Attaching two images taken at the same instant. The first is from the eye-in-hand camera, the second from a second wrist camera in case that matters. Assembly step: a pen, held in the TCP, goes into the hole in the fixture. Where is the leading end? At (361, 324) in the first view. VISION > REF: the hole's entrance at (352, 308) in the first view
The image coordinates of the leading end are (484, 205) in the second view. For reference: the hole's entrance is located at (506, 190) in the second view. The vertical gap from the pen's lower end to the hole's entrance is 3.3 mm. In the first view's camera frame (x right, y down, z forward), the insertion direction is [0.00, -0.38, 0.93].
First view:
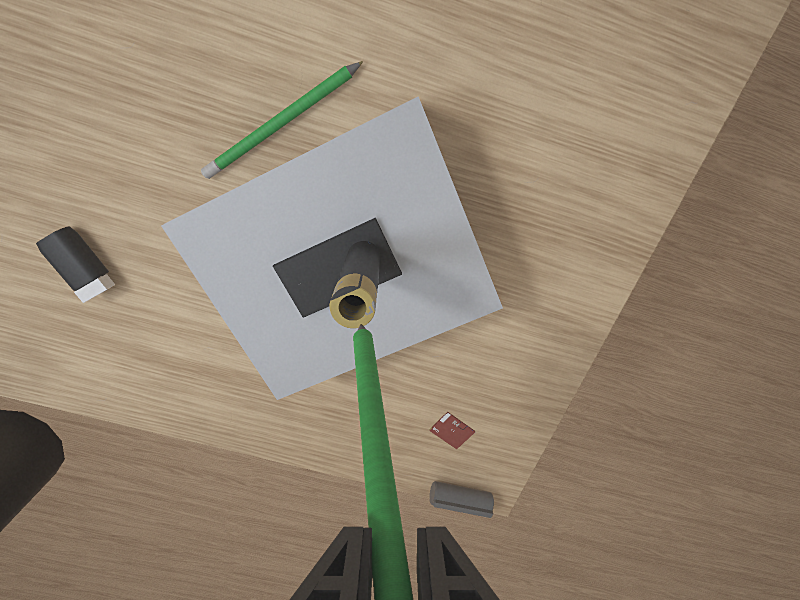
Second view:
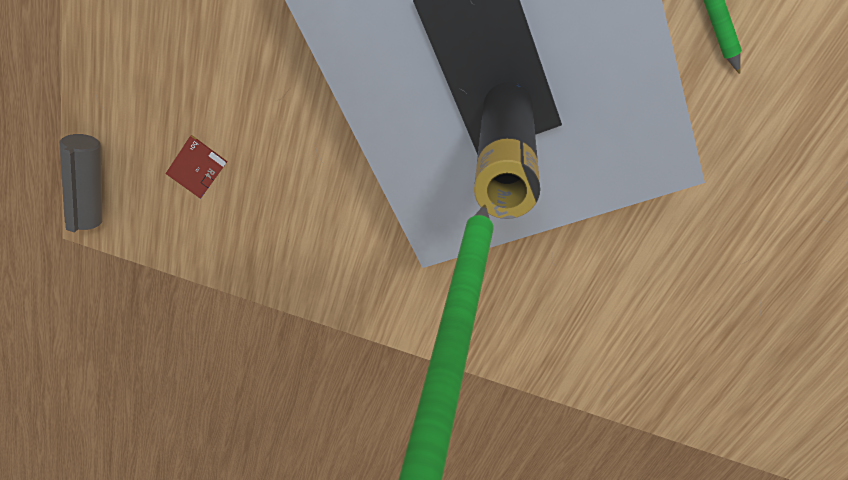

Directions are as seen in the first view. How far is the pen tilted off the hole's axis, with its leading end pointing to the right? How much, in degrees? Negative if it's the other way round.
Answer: -8.1
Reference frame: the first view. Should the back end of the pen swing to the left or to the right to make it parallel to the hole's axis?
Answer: left
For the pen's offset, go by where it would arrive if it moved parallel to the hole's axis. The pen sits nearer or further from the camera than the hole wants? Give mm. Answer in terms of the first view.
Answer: Further, 5 mm.
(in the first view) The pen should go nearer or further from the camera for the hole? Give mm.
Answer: Nearer, 5 mm.
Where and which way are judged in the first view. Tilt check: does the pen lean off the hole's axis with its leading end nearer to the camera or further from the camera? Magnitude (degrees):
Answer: nearer, 3.6°
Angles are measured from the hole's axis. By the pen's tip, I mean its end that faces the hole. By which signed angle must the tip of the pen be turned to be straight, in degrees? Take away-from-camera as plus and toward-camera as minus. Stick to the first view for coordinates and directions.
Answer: +3.6°
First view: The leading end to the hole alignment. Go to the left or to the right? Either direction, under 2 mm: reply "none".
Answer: left
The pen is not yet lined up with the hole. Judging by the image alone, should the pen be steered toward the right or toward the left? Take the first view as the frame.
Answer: Toward the left
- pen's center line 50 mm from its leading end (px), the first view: (370, 401)
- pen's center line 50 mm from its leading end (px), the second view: (456, 326)
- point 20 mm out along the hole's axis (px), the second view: (506, 224)
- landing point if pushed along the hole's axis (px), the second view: (485, 200)
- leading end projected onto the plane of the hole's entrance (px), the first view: (361, 321)
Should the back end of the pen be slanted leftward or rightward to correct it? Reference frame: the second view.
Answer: It should be slanted rightward.
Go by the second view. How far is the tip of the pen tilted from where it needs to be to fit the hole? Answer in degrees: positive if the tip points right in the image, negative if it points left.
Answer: +5.5°
